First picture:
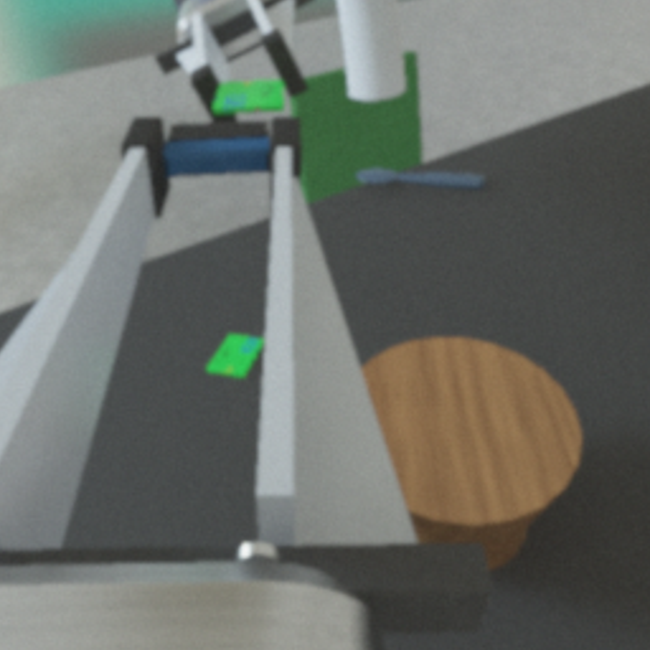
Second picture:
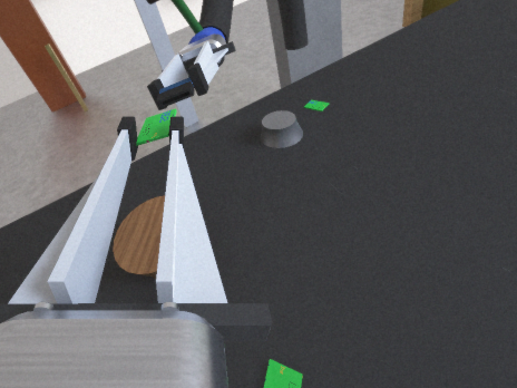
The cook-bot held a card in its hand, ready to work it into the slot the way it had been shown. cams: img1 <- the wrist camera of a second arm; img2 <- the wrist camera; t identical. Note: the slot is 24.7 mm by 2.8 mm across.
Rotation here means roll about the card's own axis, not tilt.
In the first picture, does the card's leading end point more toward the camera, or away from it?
Toward

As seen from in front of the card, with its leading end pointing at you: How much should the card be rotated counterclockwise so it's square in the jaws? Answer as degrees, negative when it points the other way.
23
